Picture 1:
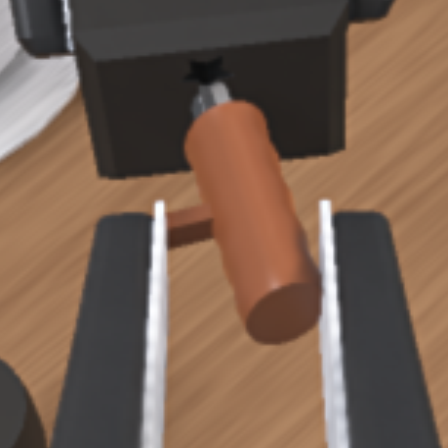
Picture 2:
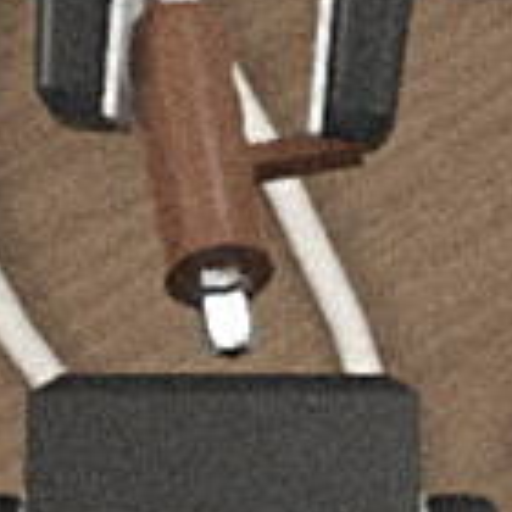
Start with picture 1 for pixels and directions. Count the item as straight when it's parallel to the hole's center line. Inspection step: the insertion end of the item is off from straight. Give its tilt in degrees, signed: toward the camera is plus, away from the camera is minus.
3°
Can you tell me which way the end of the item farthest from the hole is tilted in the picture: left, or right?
Right
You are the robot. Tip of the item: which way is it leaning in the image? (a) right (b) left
b
